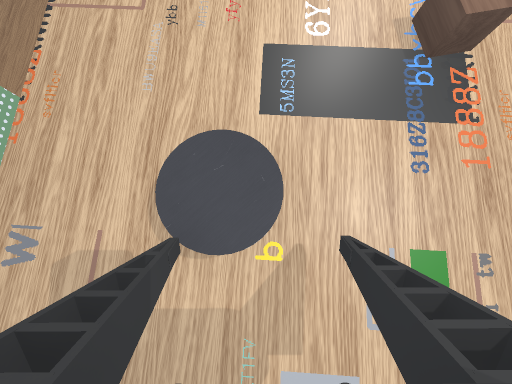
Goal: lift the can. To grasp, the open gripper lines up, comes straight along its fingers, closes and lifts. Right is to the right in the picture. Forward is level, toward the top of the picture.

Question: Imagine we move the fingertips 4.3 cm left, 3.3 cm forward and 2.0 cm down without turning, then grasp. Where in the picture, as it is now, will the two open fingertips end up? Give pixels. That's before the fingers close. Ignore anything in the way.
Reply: (133, 197) and (267, 195)

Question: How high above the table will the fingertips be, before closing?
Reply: 1.9 cm

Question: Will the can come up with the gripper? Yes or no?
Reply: No
